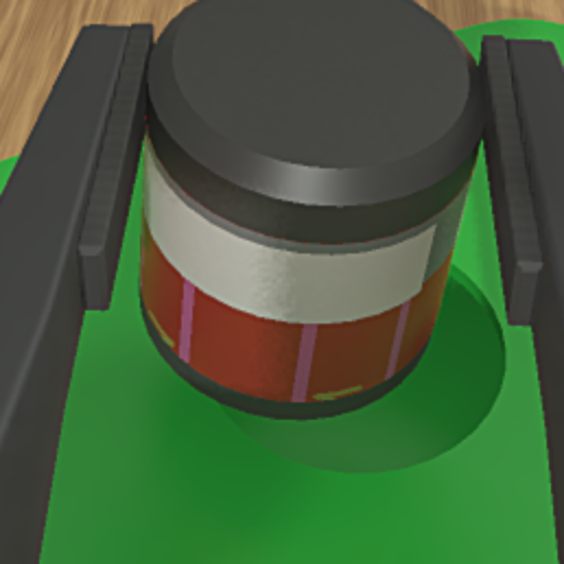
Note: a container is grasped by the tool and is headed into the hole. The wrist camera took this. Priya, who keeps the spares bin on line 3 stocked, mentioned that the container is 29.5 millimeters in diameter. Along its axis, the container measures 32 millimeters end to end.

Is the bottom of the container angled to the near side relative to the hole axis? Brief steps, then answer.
If it were straight, the container would be seen about 42° from end-on
It's seen about 39° from end-on
Its top leans 42 - 39 = 3° to the near side, so its bottom points to the far side
So: no

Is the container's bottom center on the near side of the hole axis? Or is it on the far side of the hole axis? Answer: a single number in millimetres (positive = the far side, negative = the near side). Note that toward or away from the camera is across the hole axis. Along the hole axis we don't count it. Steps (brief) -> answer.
Bottom at (286, 302), hole at (353, 339)
Gap along the axis ≈ 7.1 mm
Pushed straight in, it lands at (285, 349)
Its miss has a component of 13.3 px to the near side
Scale that way ≈ 7.66 px/mm
Offset = 13.3 / 7.66 = 1.7 mm
So: -1.7

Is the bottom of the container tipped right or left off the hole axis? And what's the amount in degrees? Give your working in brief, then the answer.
Bottom at (286, 302)
30 mm back along its center line: (319, 78)
If it were straight, that would be at (291, 63)
The difference has a component of 28.4 px right
At about 11.48 px/mm, that's 28.4 / 11.48 = 2.5 mm
Its top leans asin(2.5 / 30) = 5° that way, so its bottom points left
So: left, 5°

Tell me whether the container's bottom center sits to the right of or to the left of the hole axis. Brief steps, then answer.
Bottom at (286, 302), hole at (353, 339)
Gap along the axis ≈ 7.1 mm
Pushed straight in, it lands at (285, 349)
Its miss has a component of 67.2 px left
Scale that way ≈ 9.64 px/mm
Offset = 67.2 / 9.64 = 7.0 mm
So: left
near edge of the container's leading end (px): (278, 413)
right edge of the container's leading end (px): (412, 314)
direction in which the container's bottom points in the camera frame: [-0.10, 0.80, 0.58]
